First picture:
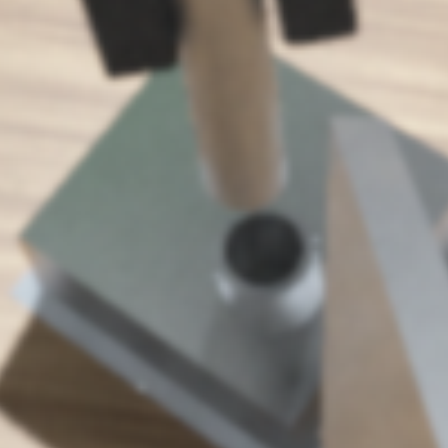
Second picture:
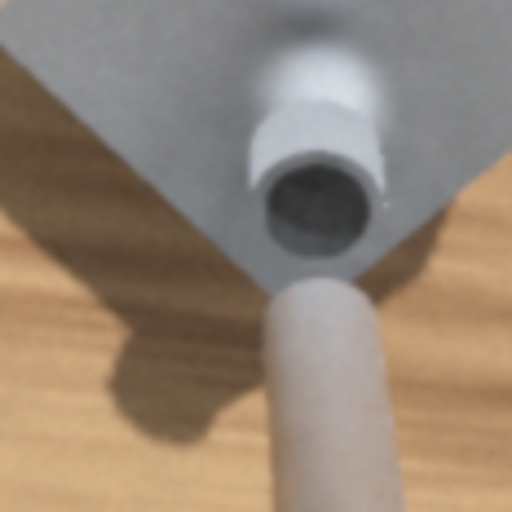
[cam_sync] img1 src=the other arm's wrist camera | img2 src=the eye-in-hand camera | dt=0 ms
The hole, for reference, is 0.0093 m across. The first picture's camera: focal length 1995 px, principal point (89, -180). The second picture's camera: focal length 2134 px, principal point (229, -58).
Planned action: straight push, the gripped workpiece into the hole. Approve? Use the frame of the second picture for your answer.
Not yet. Tilt the gripped workpiece's back end 2° to the left, pivoting on its tip. Then push it straight in.
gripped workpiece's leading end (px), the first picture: (244, 172)
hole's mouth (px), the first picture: (263, 248)
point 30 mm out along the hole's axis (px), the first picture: (232, 123)
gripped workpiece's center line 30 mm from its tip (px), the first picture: (221, 26)
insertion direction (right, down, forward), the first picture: [0.17, 0.60, 0.78]
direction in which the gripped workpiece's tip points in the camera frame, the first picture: [0.13, 0.60, 0.79]
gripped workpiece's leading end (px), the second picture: (319, 328)
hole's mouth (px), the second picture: (316, 212)
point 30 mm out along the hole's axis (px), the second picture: (322, 408)
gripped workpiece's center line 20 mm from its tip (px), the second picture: (336, 482)
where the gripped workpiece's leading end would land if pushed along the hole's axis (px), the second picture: (316, 211)
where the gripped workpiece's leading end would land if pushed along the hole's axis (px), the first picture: (263, 248)
